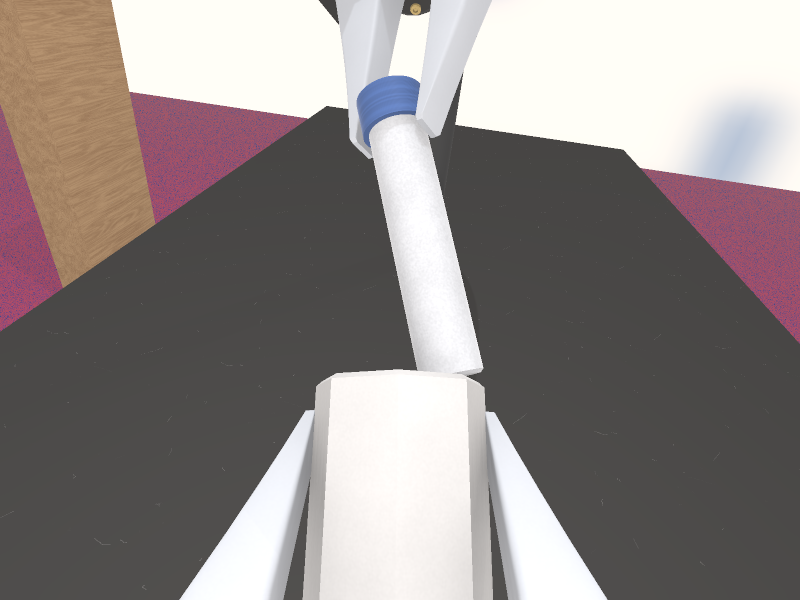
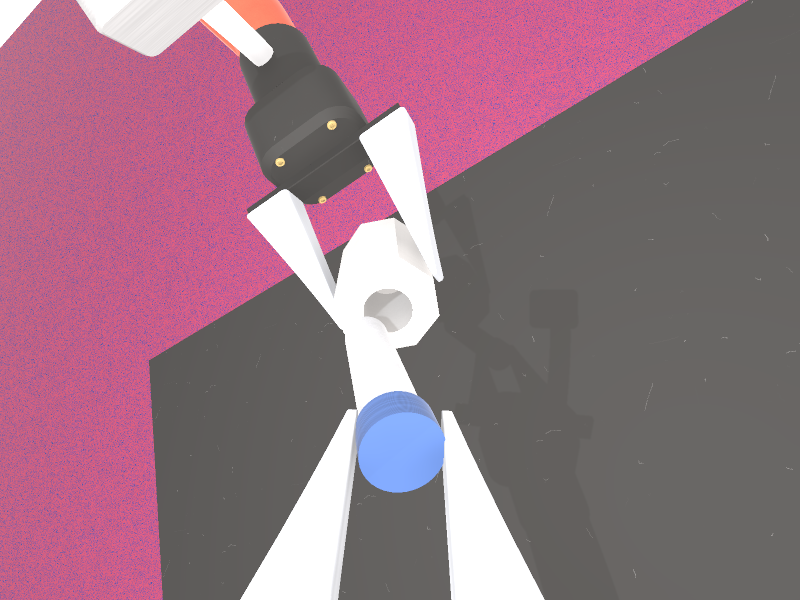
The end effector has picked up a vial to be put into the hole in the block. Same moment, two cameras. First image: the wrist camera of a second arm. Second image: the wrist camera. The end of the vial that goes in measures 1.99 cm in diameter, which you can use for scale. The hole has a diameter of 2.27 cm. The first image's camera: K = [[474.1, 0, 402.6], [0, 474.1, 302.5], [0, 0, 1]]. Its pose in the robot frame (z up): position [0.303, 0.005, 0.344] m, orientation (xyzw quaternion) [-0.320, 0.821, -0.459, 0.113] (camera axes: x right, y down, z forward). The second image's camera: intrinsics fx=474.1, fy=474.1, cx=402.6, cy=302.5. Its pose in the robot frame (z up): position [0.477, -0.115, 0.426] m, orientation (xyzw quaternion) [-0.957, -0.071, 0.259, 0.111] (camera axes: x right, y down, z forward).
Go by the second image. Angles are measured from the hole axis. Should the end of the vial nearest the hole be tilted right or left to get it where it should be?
right
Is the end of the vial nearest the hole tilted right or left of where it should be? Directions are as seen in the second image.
left
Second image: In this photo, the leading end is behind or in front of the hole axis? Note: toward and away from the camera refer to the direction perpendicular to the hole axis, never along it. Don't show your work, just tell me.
behind
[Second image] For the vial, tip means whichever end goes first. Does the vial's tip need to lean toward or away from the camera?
It needs to lean toward the camera.
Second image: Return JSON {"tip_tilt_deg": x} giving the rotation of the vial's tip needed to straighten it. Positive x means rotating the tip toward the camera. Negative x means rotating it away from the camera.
{"tip_tilt_deg": 11}
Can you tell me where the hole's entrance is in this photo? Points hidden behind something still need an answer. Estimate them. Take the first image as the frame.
[402, 382]
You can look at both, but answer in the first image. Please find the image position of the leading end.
[452, 378]
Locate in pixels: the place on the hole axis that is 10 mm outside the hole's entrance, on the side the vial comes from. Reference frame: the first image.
[402, 349]
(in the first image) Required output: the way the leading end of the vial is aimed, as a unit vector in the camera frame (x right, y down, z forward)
[0.20, 0.96, -0.21]
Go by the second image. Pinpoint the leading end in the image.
[366, 336]
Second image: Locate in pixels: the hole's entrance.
[388, 311]
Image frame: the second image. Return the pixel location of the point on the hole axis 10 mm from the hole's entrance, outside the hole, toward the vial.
[388, 321]
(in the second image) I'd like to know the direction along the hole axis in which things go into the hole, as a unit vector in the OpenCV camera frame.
[-0.05, -0.43, 0.90]
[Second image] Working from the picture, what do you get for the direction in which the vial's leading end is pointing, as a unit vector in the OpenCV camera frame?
[-0.17, -0.25, 0.95]
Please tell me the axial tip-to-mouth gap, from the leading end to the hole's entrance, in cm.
0.22 cm
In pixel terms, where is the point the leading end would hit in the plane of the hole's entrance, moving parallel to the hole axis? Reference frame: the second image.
[366, 334]
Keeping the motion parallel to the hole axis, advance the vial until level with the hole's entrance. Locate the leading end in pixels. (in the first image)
[452, 385]
